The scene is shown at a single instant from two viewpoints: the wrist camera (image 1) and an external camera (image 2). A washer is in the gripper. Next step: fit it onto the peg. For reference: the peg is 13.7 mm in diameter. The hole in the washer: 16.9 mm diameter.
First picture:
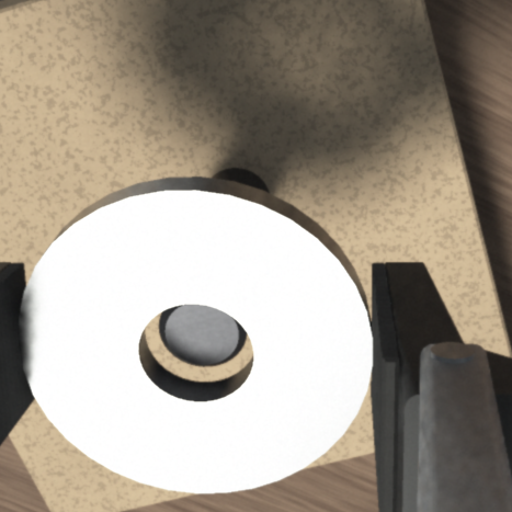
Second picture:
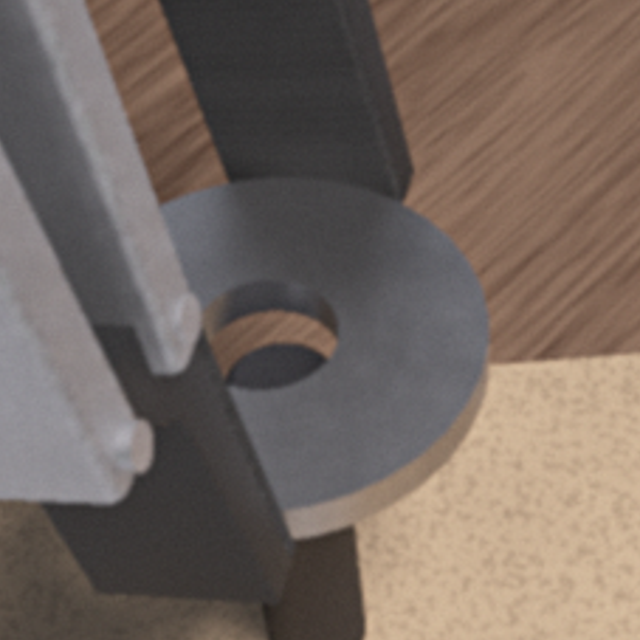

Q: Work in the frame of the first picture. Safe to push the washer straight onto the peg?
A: Yes. It's lined up and straight, so guide it straight on.
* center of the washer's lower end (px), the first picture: [201, 334]
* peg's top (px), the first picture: [201, 333]
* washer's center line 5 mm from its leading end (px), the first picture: [196, 352]
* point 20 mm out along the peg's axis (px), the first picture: [181, 411]
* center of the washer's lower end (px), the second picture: [270, 365]
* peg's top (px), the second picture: [279, 378]
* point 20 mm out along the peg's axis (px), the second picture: [262, 261]
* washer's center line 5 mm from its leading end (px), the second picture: [265, 337]
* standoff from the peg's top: 1.9 mm
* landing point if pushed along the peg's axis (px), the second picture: [271, 376]
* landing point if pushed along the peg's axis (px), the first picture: [203, 328]
